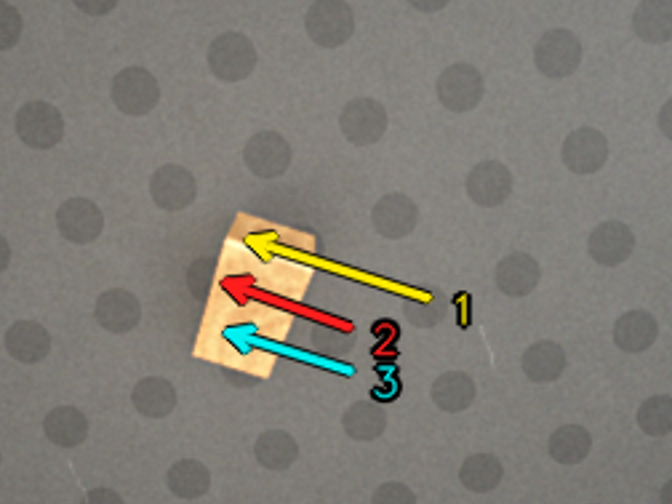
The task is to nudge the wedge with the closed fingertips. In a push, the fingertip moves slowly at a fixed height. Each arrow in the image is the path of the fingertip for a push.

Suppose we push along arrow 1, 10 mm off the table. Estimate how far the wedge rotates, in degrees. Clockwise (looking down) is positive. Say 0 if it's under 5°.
-57
